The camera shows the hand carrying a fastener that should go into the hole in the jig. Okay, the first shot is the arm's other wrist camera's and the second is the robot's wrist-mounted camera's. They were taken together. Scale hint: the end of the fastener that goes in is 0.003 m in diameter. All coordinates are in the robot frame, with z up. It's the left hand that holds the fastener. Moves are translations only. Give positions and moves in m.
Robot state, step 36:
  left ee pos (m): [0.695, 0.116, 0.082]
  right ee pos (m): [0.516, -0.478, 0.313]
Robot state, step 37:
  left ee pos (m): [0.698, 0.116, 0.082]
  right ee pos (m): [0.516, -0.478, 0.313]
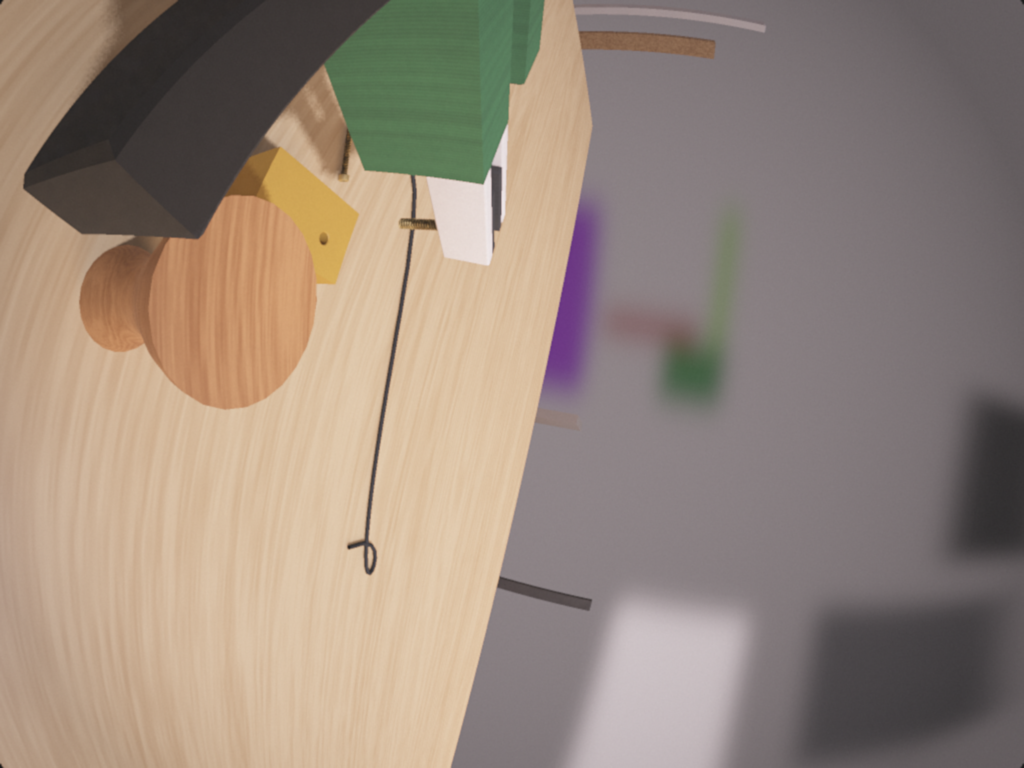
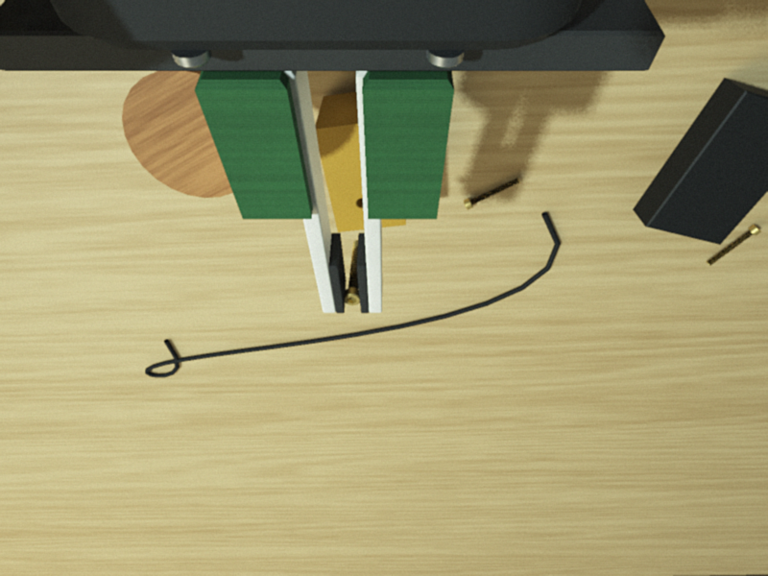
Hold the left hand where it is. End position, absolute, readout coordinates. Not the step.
[0.698, 0.116, 0.082]
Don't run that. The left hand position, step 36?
[0.695, 0.116, 0.082]
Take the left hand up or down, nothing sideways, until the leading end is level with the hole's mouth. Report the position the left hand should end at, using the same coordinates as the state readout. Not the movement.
[0.698, 0.116, 0.050]
